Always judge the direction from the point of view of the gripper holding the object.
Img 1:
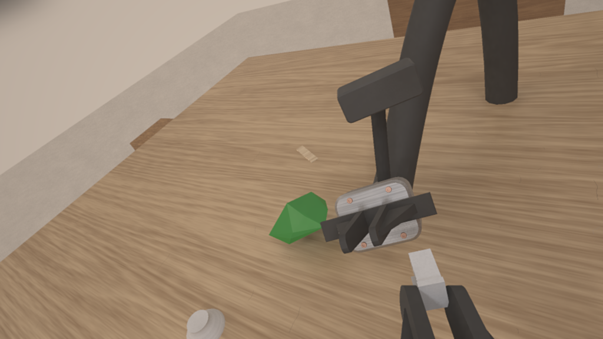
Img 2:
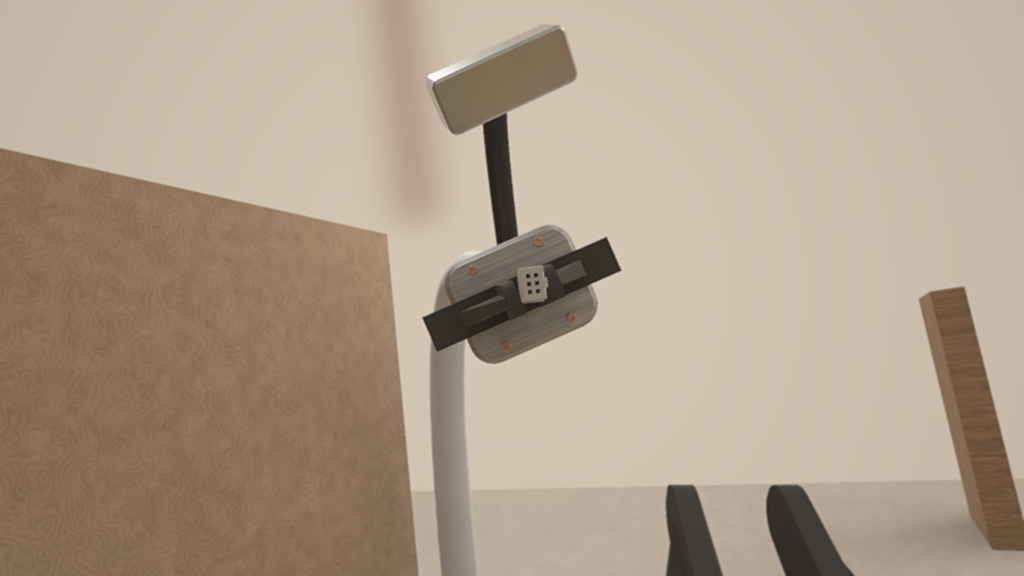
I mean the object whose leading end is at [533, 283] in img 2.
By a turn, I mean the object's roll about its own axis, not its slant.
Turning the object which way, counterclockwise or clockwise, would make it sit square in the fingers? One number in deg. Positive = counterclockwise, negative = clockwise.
-17
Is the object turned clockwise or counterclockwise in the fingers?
Counterclockwise
